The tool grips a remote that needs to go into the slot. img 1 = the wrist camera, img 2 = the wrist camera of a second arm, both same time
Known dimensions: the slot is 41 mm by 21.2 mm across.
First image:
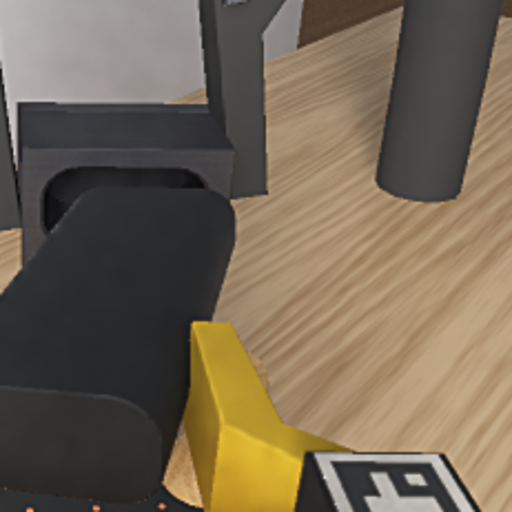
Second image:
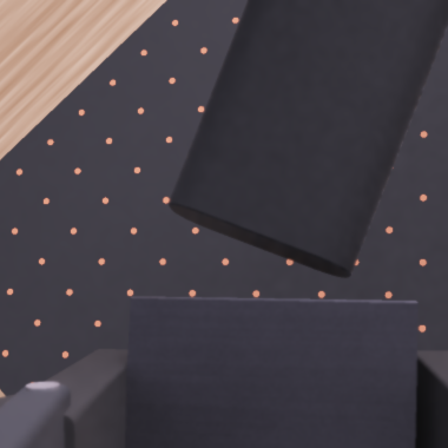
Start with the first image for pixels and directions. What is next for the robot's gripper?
Swing the remote's back end 18° right and 7° away from the camera, pivoting on its tip. Turn it 7° clockwise, as seen from its back end. Move the remote 5.1 mm left. Then push it straight in.
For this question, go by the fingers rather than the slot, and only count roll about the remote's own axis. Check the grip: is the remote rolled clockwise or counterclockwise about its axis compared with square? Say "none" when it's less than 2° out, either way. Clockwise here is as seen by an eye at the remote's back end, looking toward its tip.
Counterclockwise
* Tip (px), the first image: (152, 225)
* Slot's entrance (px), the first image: (125, 210)
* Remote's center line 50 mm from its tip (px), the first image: (97, 327)
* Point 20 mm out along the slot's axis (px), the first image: (135, 245)
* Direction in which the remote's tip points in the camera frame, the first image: [0.30, -0.40, 0.87]
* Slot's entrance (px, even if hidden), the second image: (281, 309)
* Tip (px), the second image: (258, 242)
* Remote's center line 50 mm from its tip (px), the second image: (350, 7)
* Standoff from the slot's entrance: 13.0 mm
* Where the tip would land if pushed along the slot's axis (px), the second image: (256, 307)
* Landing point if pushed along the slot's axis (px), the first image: (145, 203)
